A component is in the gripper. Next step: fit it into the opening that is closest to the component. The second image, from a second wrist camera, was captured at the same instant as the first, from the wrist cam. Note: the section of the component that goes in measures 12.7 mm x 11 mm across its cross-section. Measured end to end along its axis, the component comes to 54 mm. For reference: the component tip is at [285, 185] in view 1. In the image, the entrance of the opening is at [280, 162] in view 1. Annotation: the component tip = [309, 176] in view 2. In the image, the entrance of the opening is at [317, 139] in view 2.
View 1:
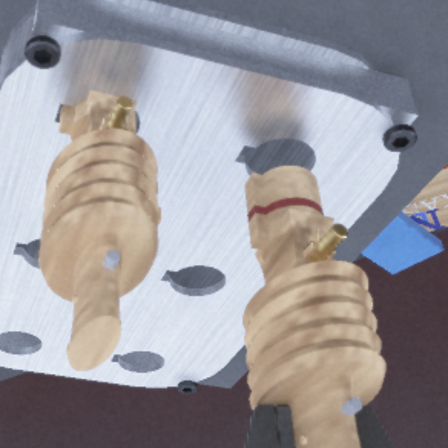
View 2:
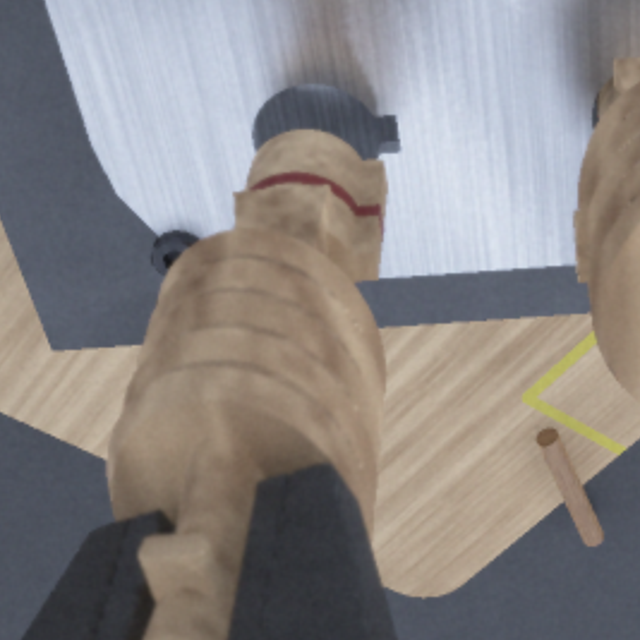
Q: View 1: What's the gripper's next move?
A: It's lined up and straight, so slide it straight in.
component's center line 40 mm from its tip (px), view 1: [316, 398]
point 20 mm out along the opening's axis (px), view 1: [293, 253]
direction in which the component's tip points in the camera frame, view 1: [0.01, -0.81, 0.59]
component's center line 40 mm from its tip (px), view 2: [239, 525]
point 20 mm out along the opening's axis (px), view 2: [290, 271]
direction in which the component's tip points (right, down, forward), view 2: [-0.03, -0.56, 0.83]
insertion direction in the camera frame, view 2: [-0.03, -0.56, 0.83]
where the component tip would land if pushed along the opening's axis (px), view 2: [316, 143]
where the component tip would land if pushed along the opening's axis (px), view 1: [282, 161]
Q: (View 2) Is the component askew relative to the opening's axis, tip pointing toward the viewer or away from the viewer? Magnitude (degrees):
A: 0 degrees
